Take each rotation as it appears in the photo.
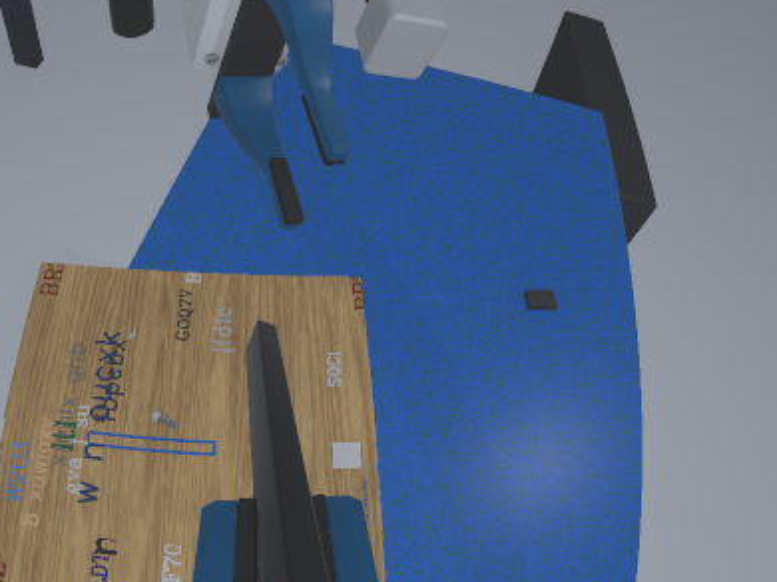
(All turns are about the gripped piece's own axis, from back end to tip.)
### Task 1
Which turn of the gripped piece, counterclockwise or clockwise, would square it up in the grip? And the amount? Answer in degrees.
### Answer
23 deg counterclockwise
